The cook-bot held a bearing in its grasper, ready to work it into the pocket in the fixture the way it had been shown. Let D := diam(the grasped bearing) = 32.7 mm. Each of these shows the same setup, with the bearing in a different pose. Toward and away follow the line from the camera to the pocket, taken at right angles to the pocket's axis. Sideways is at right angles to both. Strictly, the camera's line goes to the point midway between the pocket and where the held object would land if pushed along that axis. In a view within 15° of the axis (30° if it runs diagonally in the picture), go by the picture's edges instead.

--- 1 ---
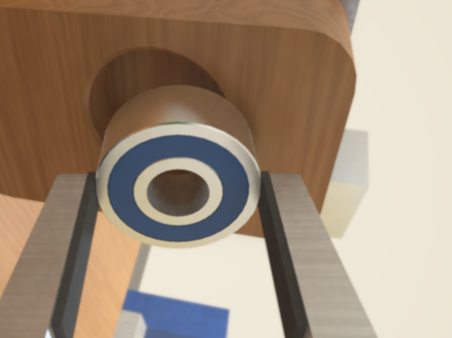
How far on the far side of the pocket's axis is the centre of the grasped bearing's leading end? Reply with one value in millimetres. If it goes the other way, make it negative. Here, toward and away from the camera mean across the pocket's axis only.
1
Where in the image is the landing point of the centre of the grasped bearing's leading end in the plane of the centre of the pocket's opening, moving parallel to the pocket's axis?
(184, 137)

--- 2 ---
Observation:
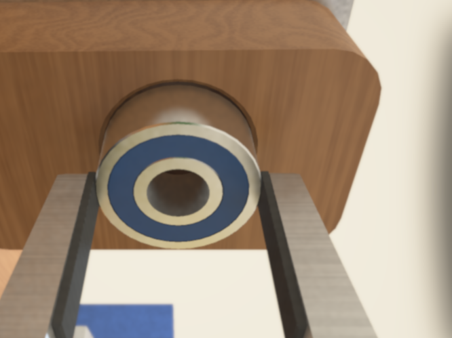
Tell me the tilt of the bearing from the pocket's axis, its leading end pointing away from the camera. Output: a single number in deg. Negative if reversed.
0
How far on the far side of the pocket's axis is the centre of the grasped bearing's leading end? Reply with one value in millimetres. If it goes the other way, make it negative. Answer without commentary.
0
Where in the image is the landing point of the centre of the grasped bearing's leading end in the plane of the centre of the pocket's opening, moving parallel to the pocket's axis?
(177, 152)

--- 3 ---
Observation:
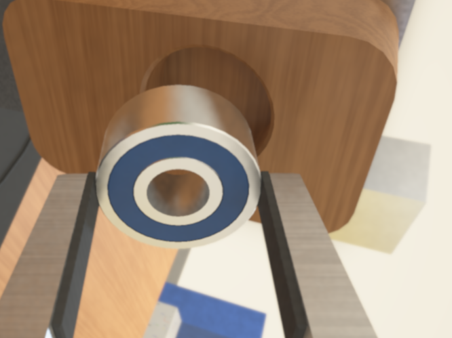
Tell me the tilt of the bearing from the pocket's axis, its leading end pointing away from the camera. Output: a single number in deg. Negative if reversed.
10
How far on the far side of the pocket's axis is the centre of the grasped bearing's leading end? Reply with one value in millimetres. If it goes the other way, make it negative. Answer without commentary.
0
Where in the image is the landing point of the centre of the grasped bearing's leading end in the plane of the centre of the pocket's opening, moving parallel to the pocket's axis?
(203, 113)

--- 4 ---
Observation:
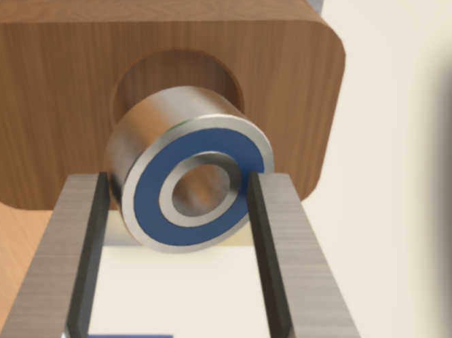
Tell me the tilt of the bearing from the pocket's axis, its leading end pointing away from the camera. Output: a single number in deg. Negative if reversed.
0
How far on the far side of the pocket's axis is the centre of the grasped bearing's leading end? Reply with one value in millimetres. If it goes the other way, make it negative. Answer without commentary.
0
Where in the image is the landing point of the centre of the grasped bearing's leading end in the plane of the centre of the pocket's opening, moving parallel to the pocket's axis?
(176, 113)

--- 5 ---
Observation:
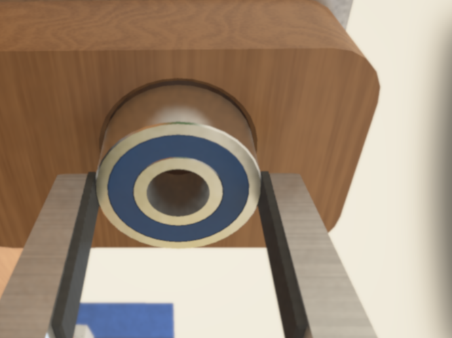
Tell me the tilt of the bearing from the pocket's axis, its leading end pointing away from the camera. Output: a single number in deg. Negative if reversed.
0
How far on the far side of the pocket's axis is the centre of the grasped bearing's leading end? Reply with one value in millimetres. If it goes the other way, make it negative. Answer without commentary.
0
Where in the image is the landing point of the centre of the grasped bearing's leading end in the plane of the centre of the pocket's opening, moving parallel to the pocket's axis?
(177, 150)

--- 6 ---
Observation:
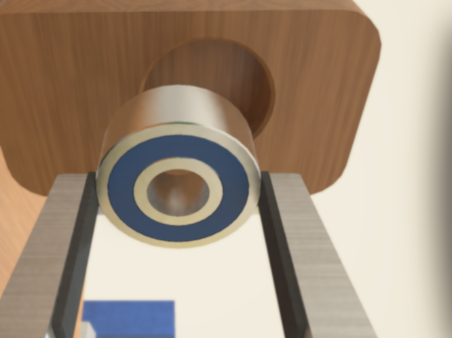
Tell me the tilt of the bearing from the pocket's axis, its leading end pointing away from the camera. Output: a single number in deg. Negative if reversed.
0
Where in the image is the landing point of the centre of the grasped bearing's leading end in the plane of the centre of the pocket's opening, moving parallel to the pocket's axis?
(177, 104)
